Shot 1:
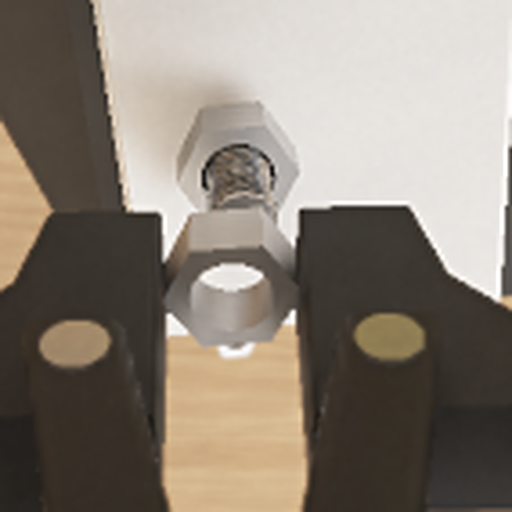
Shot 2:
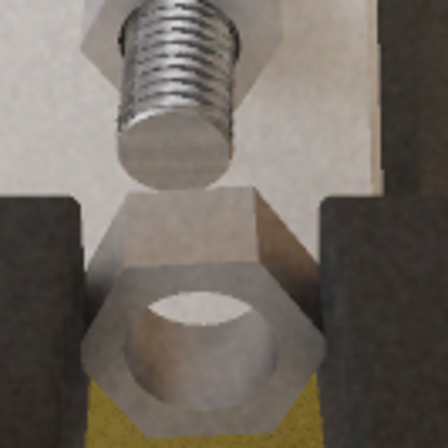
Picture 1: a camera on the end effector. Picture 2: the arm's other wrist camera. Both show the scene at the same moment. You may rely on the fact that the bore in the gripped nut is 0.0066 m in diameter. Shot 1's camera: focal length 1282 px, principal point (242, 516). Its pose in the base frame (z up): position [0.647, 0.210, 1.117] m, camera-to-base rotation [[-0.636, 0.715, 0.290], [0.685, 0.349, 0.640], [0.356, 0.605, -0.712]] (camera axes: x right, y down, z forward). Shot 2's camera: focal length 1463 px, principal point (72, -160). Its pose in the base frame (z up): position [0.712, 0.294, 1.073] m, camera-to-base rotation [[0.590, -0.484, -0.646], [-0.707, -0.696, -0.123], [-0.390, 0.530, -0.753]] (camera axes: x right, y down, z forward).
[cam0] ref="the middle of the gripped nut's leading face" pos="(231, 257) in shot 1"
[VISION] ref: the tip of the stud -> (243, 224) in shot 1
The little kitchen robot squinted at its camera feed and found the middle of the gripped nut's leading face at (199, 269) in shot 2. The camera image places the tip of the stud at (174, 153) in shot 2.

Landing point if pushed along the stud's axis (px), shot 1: (227, 217)
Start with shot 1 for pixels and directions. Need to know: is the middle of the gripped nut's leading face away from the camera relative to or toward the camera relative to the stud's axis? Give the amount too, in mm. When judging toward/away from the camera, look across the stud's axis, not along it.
Toward, 1 mm
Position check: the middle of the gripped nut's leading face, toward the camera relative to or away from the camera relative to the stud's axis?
Toward
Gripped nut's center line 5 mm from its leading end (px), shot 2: (200, 350)
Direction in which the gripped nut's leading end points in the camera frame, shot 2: [0.06, -0.43, 0.90]
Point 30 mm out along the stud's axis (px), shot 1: (268, 446)
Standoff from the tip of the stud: 7 mm
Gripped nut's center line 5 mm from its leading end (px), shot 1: (232, 297)
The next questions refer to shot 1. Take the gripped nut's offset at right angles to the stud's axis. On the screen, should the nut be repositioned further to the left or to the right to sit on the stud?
It should be repositioned further to the right.
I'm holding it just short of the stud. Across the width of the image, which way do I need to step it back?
To the right.
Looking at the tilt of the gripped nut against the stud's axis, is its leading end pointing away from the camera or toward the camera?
Toward
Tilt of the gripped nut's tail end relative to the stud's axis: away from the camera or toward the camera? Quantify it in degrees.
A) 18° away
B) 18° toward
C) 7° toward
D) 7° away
D
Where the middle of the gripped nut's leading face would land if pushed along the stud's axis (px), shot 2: (202, 165)
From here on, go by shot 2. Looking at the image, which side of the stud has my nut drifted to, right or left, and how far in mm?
Right, 1 mm
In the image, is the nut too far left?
No
